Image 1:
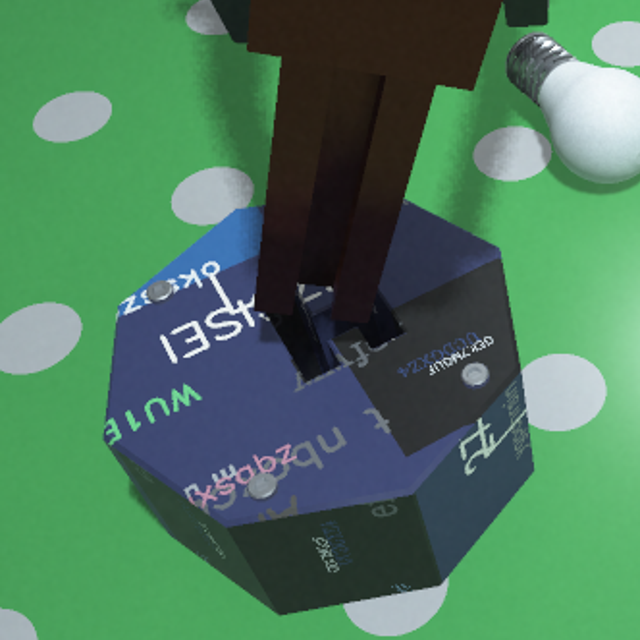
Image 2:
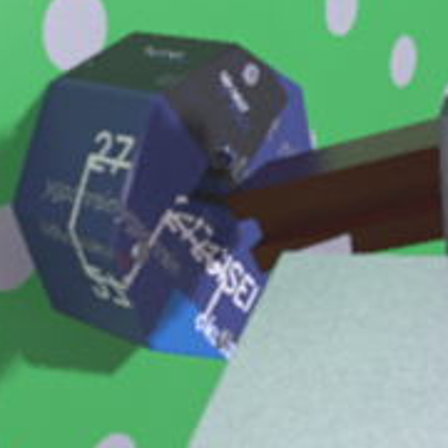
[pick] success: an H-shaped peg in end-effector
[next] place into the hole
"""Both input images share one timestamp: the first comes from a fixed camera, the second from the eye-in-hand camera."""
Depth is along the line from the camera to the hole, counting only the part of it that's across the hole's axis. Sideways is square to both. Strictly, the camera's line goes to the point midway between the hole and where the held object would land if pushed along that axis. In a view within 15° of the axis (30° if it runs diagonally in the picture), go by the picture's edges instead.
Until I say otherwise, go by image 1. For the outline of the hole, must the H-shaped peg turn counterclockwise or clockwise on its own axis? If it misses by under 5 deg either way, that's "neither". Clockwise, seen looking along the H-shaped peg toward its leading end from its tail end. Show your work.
Across its leading end, its midline runs from [261, 264] to [368, 277]
Matched to the hole, that would run from [265, 287] to [362, 256]
So it's rolled about 29° clockwise
Answer: Counterclockwise
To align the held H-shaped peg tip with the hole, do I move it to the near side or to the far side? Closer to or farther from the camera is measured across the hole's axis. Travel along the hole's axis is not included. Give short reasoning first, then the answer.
Image 1: leading end at [315, 271], hole at [333, 319]
Image 2: leading end at [261, 216], hole at [221, 202]
Let g be the gap along the axis, d the offset away from image 1's camera, and s the offset to the right in image 1
s ≈ -0.2 mm
In image 1 it looks 9.8 mm out along the axis: 0.65 g + 0.76 d = 9.8
In image 2 it looks 10.3 mm out along the axis: 0.78 g - 0.38 d - 0.49 s = 10.3
Solving: g = 13.7 mm, d = 1.2 mm
Answer: Near side
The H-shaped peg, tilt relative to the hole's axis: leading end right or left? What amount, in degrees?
15 deg left
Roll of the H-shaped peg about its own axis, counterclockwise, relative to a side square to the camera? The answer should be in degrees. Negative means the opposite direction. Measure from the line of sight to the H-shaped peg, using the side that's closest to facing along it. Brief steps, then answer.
Across its leading end, its midline runs from [261, 264] to [368, 277]
Square to the camera, that would run from [262, 261] to [367, 281]
So it's rolled about 5° counterclockwise
Answer: +5
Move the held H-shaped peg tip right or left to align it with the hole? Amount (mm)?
0.2 mm right
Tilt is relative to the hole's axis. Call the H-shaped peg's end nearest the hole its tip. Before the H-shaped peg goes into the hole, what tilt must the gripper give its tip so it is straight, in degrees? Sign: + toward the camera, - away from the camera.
+15°
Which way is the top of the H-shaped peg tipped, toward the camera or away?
toward
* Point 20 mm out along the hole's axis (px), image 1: [310, 252]
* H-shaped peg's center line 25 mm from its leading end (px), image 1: [330, 195]
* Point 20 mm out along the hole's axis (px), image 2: [285, 217]
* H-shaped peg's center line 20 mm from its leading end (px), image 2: [329, 201]
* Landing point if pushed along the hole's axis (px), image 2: [219, 206]
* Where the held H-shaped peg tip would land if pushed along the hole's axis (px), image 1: [330, 315]
